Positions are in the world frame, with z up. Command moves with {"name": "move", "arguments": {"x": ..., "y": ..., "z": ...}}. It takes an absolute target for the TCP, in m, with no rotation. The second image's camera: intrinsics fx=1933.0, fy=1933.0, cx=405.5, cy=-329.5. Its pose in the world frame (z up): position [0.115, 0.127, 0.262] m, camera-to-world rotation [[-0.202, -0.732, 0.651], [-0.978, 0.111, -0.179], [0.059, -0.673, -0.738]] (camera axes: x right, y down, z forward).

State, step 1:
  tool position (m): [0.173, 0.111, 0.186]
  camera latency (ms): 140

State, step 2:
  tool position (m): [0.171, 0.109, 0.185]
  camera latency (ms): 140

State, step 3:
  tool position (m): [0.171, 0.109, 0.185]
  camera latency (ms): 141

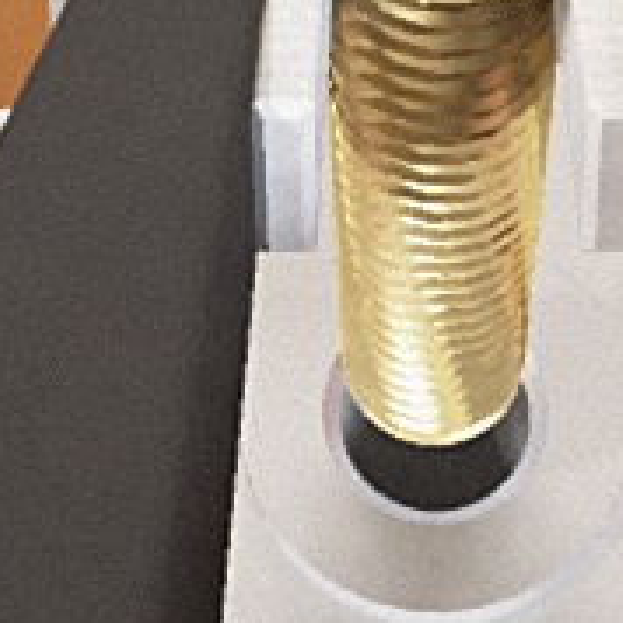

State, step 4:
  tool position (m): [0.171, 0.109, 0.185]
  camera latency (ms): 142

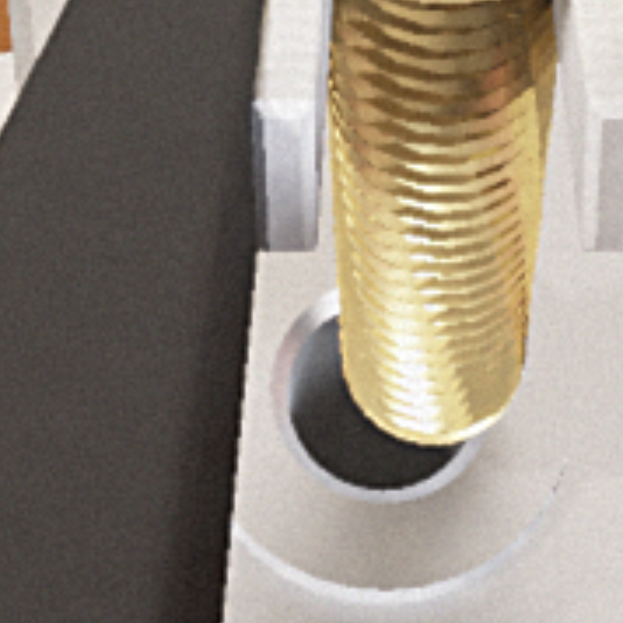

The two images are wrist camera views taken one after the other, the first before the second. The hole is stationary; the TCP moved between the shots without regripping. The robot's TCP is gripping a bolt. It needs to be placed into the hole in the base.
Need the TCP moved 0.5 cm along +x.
{"name": "move", "arguments": {"x": 0.176, "y": 0.109, "z": 0.185}}
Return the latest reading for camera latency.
142 ms
